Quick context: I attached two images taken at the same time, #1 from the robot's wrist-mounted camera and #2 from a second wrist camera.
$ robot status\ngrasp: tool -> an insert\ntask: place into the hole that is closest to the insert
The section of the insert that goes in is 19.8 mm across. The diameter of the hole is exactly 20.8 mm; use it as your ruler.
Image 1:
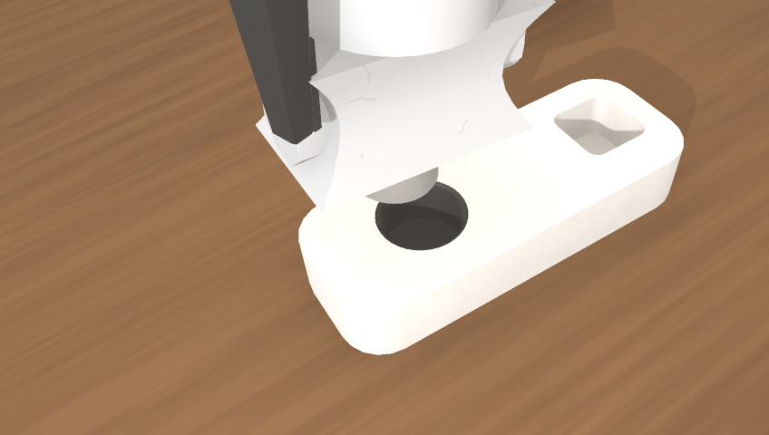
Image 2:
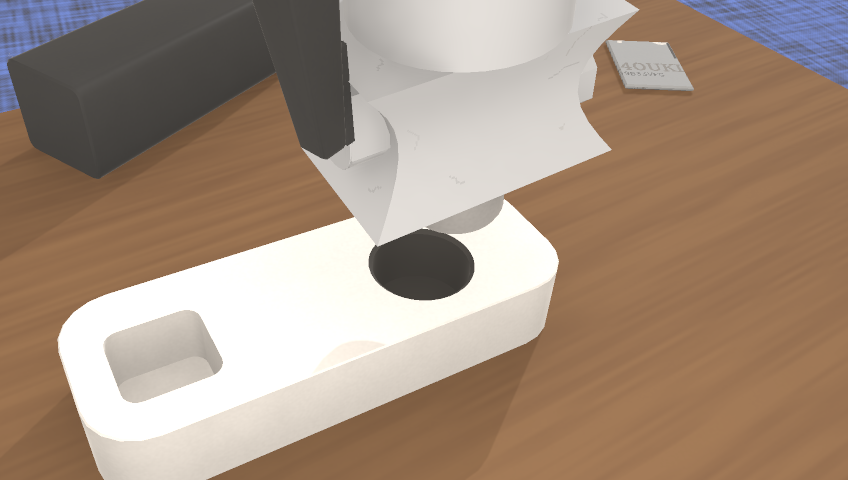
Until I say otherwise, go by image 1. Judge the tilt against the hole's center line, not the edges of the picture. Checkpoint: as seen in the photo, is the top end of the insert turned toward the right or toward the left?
right
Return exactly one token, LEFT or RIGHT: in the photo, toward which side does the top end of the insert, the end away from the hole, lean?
RIGHT
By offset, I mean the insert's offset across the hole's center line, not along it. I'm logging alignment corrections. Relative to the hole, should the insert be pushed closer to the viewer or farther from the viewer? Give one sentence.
It should be pushed farther from the viewer.
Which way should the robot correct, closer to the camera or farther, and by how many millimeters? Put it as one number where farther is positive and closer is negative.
+1 mm
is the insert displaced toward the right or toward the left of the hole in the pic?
toward the left
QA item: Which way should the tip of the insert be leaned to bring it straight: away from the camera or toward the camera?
The tip should be leaned 4.2° away from the camera.
